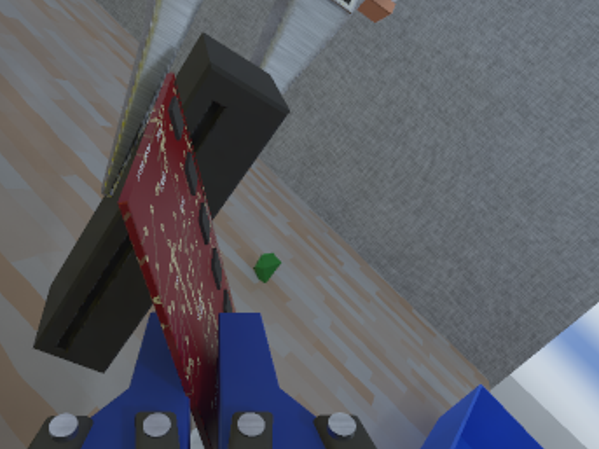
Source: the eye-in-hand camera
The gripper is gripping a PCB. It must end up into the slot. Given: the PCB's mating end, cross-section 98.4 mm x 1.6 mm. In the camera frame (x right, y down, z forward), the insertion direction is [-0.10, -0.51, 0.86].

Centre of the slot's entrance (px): [131, 240]
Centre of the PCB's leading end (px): [214, 241]
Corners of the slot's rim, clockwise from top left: [212, 103], [223, 110], [66, 350], [56, 346]
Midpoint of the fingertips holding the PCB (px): [205, 342]
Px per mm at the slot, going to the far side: 2.8
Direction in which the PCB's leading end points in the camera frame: [0.02, -0.51, 0.86]
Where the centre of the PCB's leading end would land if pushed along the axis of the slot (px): [211, 216]
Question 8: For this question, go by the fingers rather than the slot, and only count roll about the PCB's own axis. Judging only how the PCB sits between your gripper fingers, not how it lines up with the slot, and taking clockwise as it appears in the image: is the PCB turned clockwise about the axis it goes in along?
No
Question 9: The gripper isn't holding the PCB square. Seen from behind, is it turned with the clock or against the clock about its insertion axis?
It's turned against the clock.
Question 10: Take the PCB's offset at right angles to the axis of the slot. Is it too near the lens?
Yes
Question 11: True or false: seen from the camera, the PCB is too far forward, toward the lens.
True
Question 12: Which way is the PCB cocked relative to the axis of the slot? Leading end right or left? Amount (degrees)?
Right, 7°
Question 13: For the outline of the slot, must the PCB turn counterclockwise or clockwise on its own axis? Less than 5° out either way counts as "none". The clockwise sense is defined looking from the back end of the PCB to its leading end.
Clockwise
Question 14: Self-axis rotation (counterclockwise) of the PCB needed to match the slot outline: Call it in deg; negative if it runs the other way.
-45
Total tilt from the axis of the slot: 7°
